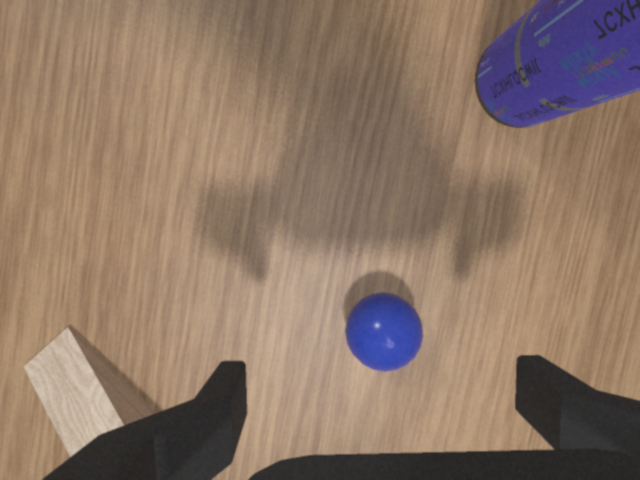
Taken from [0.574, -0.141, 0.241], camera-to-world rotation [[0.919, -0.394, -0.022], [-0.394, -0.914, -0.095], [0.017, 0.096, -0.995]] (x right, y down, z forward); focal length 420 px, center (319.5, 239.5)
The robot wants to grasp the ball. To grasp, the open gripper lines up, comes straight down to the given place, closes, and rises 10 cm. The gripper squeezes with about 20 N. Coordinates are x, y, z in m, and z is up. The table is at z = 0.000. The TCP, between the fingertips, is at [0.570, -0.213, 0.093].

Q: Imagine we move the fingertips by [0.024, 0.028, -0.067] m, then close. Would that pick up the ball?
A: No

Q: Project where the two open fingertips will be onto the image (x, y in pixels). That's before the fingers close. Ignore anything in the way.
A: [286, 264] and [476, 261]

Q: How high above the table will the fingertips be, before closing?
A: 0.025 m

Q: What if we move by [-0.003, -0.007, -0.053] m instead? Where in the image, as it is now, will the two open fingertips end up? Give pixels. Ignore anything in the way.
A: [265, 356] and [465, 352]

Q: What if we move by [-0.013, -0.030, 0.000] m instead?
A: [246, 472] and [510, 466]

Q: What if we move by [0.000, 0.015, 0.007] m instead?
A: [225, 359] and [509, 354]

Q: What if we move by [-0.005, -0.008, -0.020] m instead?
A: [252, 389] and [489, 384]
